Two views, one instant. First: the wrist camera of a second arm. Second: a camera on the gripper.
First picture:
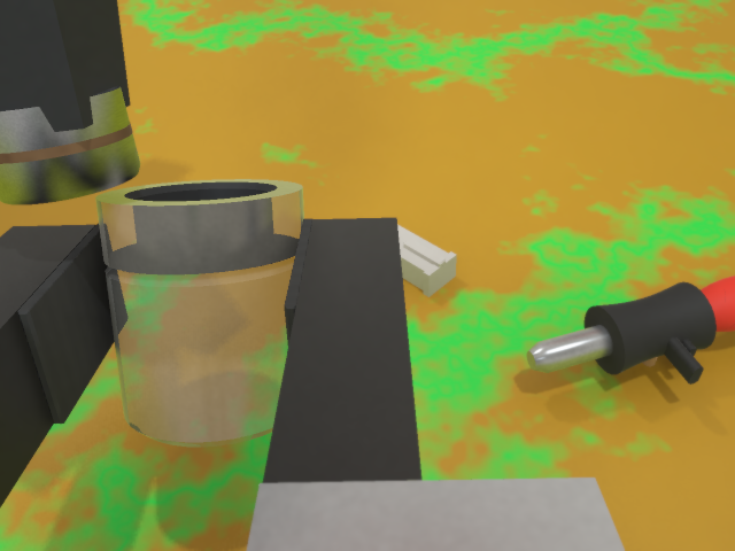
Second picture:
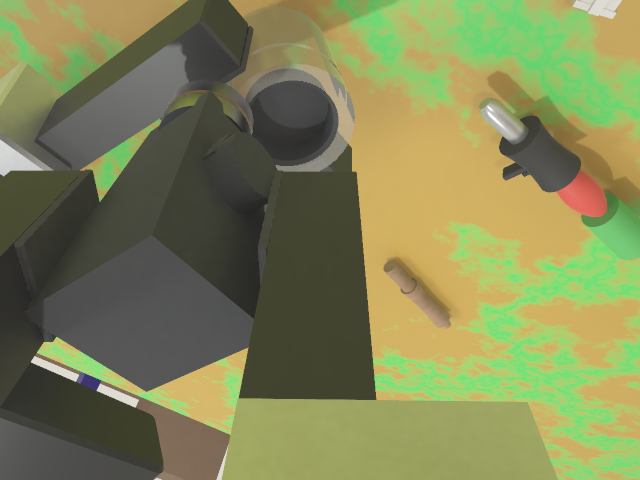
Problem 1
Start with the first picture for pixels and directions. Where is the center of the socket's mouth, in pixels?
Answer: (202, 190)
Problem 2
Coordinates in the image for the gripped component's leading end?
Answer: (71, 183)
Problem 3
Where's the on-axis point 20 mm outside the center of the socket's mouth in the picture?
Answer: (189, 45)
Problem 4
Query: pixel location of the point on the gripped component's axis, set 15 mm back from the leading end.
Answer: (34, 62)
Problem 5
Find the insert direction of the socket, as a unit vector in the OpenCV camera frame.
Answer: [0.02, 0.97, 0.25]
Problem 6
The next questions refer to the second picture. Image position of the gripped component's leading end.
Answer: (211, 116)
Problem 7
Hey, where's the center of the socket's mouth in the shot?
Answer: (290, 125)
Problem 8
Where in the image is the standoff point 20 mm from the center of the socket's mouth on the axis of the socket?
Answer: (303, 178)
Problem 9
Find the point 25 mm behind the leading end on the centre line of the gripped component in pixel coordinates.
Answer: (189, 191)
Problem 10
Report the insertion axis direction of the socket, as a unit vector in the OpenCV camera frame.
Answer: [-0.16, -0.66, 0.73]
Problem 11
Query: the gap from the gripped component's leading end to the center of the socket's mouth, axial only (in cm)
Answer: 0.3
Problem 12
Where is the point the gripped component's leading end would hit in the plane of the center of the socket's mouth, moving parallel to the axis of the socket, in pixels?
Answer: (211, 110)
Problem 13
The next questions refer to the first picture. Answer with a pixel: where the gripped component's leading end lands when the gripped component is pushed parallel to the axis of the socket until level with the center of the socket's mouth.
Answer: (74, 203)
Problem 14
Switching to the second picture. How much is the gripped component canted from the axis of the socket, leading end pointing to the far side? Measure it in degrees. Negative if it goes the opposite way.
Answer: -1
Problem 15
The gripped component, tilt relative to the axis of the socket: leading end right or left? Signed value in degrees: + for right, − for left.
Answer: 10
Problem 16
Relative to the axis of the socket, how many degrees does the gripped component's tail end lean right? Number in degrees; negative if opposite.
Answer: -10
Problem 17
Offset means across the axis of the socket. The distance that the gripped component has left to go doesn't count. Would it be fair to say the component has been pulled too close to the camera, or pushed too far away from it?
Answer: pulled
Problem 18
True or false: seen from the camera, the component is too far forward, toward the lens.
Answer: True
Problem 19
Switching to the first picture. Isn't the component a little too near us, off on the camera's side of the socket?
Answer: Yes
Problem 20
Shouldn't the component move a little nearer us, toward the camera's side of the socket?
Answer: No
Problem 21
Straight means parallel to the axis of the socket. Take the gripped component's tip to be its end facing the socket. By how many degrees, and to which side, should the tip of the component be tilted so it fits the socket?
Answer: 8° to the left
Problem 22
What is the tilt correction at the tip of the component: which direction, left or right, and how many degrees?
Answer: Left, 8°
